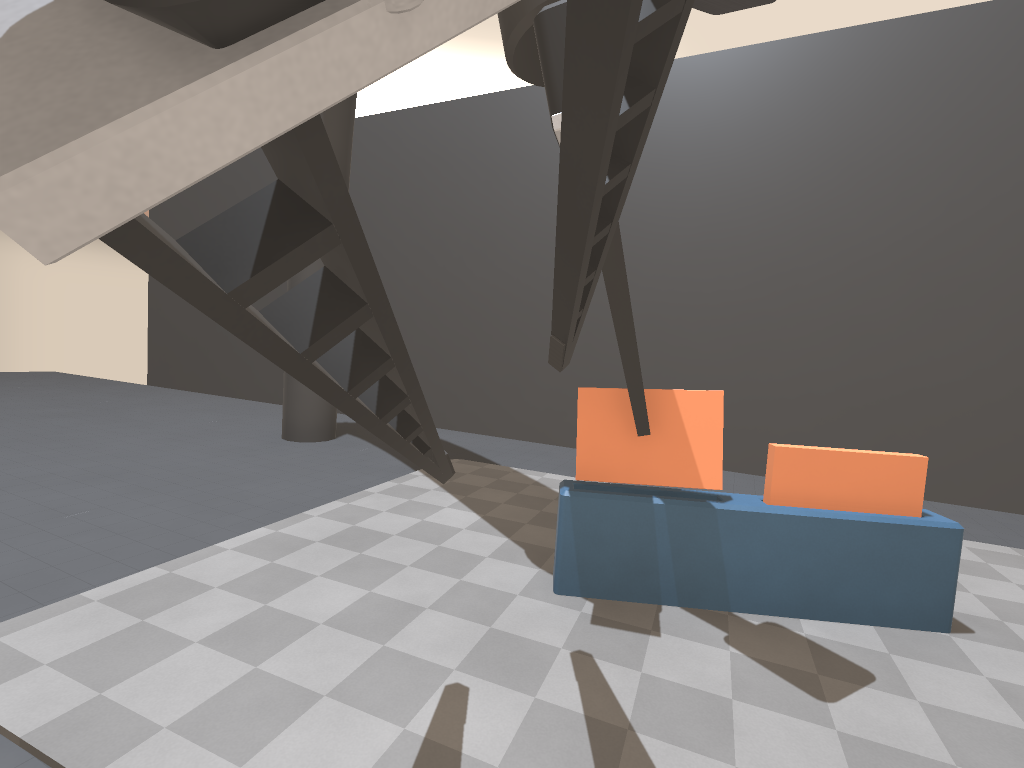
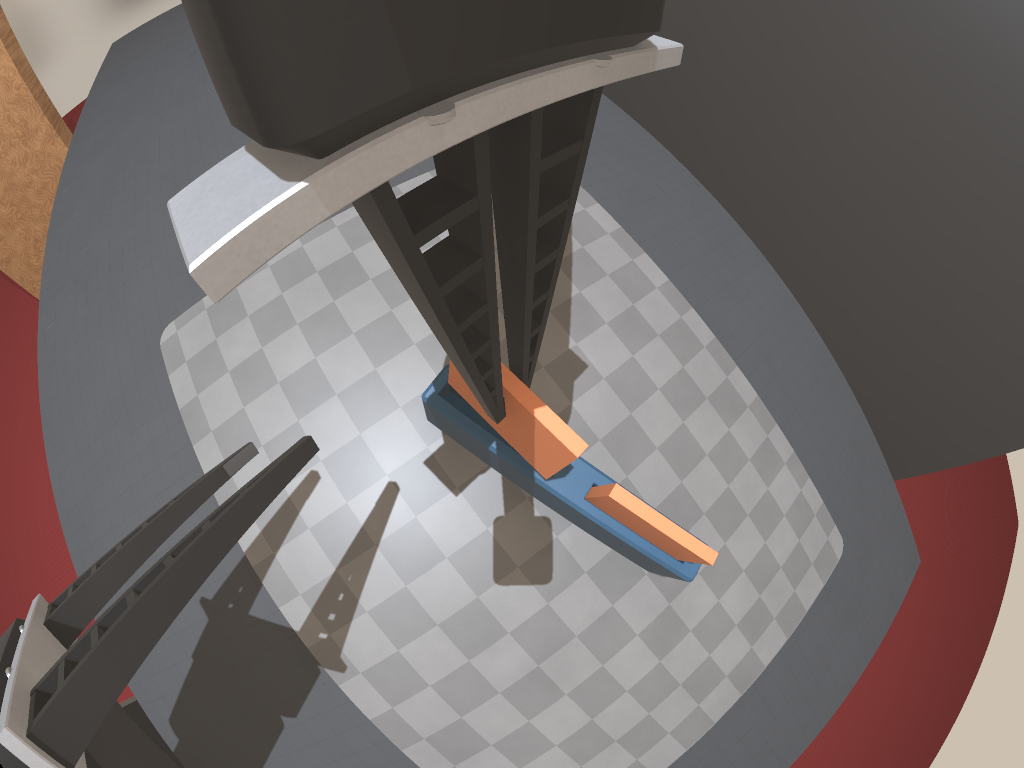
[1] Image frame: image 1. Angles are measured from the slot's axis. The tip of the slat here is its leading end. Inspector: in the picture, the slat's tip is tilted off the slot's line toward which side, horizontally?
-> Right

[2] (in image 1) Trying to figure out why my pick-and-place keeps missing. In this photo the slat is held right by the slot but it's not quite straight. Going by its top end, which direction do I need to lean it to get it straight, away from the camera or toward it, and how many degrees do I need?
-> Toward the camera, 5°

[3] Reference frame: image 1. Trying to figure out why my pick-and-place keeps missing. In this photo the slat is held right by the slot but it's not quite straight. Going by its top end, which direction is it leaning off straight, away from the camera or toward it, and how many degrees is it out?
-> Away from the camera, 5°

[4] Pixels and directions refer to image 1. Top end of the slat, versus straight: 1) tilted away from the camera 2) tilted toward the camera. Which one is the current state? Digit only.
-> 1
